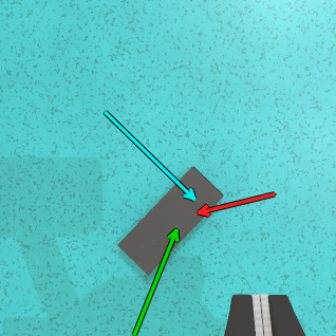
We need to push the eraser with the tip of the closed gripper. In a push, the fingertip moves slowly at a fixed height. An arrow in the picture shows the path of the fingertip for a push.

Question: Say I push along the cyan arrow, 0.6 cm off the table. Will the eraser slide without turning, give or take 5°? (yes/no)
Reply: no
